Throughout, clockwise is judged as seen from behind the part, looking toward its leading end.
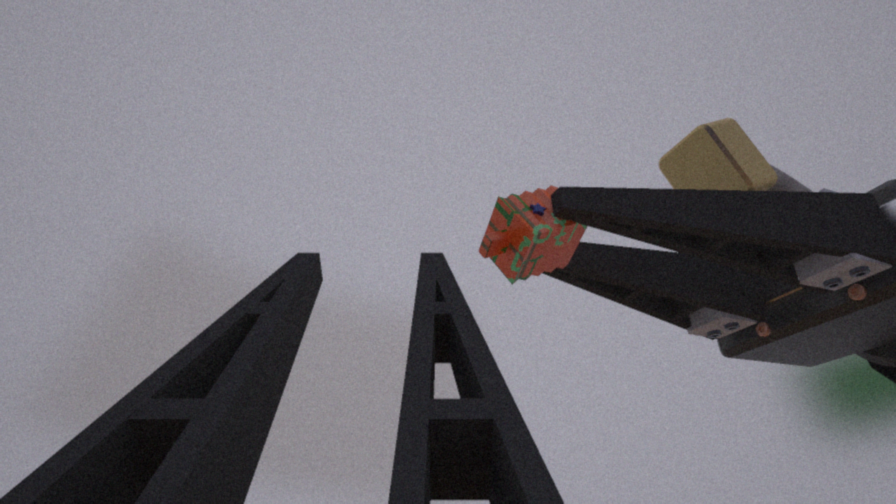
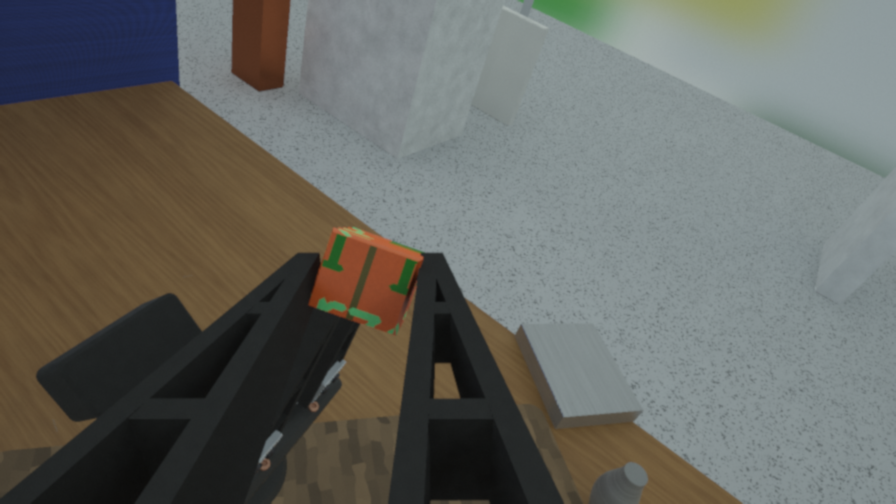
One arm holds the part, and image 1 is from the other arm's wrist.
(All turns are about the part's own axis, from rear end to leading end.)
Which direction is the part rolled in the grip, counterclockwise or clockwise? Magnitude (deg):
clockwise, 19°

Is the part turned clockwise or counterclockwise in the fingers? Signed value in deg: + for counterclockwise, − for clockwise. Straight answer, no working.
-19
